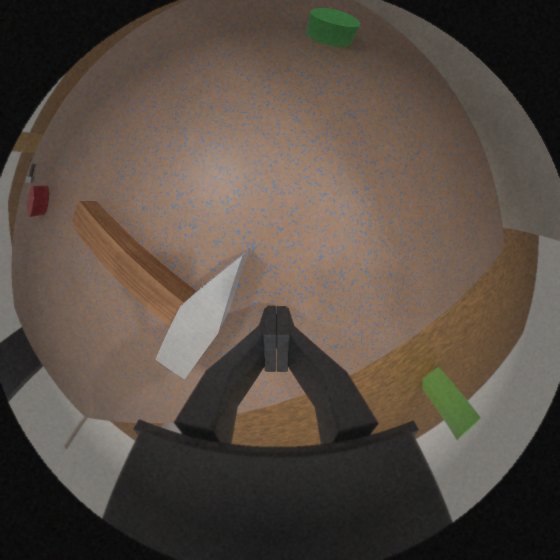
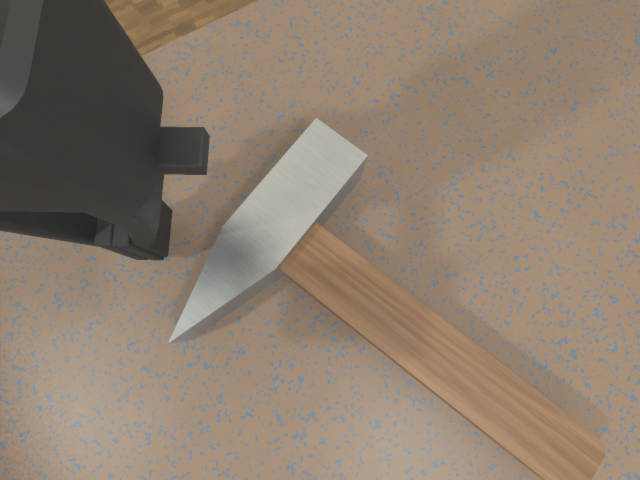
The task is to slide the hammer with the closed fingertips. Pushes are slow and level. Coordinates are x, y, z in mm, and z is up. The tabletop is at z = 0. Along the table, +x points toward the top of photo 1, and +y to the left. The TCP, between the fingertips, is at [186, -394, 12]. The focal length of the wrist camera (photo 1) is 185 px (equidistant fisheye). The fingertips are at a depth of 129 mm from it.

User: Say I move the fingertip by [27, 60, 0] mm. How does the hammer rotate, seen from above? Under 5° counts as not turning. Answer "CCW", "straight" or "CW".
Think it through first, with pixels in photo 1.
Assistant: The push goes from [276, 322] to [191, 286].
In photo 1, it goes mostly left.
The center of mass is at [188, 320].
The push's line passes above the center of mass.
Pushing left, above the center of mass, turns it counterclockwise.
Answer: CCW
